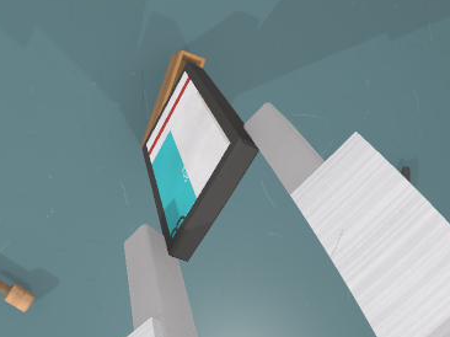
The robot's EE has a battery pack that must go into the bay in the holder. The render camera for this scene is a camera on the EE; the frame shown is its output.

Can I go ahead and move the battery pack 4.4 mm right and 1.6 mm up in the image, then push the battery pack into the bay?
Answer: No. Tilt the battery pack's back end 21° up in the image, pivoting on its tip. Twist it 4° counterclockwise, as seen from its back end. Then make that move, and guide it straight in.
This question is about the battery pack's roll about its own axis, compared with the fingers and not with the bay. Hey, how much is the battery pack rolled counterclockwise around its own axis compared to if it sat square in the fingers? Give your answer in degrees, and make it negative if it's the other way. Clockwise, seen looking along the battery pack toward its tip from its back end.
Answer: 16
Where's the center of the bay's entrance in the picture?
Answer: [176, 104]
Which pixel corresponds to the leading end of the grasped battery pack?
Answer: [171, 108]
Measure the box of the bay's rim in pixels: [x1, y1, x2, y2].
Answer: [151, 54, 201, 155]
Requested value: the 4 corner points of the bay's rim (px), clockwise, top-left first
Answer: [183, 54], [201, 61], [169, 155], [151, 149]
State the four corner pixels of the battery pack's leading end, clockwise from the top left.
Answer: [187, 63], [199, 68], [155, 150], [144, 146]
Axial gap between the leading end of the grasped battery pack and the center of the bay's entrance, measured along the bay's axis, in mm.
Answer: Hard to tell from nearly end-on: probably 0 to 15 mm. A look from the side would help.
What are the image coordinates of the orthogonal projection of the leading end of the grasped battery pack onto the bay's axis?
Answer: [180, 104]
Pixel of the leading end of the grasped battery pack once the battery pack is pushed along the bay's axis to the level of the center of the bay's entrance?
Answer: [167, 107]
